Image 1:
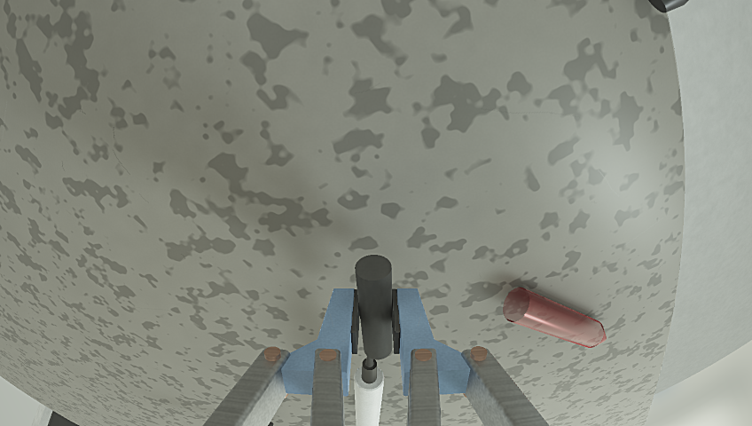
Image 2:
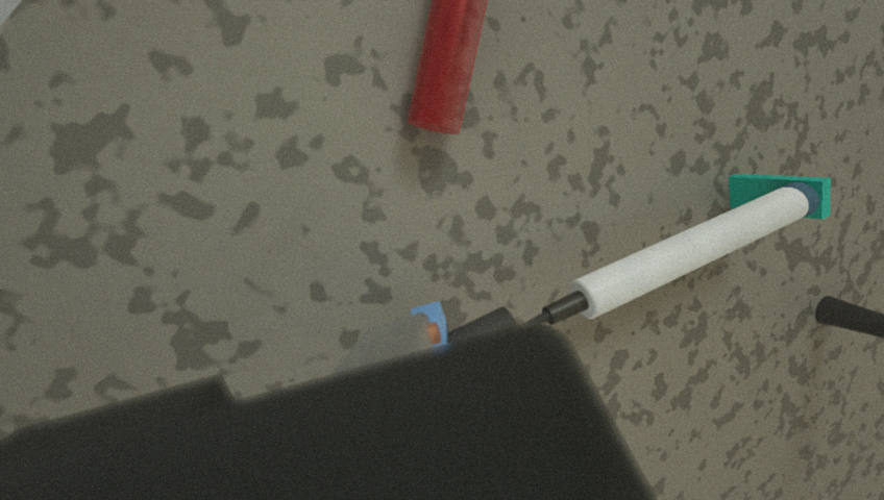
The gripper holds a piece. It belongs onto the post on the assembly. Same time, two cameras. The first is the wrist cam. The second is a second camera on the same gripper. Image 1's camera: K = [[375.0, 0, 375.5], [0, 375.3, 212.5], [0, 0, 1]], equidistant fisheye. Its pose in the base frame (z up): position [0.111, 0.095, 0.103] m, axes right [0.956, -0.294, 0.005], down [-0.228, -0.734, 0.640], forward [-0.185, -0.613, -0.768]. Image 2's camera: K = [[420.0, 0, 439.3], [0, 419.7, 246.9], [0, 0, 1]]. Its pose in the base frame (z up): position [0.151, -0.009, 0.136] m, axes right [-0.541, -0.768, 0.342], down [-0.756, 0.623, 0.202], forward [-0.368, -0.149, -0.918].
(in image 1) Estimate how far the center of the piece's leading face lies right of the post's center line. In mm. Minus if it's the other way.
+3.0
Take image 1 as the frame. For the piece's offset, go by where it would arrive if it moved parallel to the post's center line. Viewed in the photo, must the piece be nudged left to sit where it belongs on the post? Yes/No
Yes
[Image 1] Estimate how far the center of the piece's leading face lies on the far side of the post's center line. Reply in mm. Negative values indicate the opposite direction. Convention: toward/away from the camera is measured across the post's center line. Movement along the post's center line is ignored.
+0.7
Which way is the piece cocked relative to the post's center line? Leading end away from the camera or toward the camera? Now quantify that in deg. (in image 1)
3° toward
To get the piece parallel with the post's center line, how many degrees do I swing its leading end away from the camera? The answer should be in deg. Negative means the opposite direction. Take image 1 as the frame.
+3
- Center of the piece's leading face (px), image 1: [377, 348]
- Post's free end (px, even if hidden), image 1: [370, 353]
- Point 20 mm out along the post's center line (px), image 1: [371, 327]
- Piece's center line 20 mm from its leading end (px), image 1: [376, 318]
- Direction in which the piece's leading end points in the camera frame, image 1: [0.04, 0.80, 0.60]
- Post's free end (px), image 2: [524, 326]
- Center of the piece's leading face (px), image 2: [510, 322]
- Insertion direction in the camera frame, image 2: [0.90, -0.35, 0.26]
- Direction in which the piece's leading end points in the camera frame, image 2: [0.90, -0.39, 0.19]
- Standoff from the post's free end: 3.9 mm
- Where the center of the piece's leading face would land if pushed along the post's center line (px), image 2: [521, 317]
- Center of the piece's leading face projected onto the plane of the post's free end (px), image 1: [377, 352]
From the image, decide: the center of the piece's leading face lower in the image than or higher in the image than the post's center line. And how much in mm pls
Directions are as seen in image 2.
2.9 mm higher
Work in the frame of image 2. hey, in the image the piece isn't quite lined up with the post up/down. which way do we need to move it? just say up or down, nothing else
down
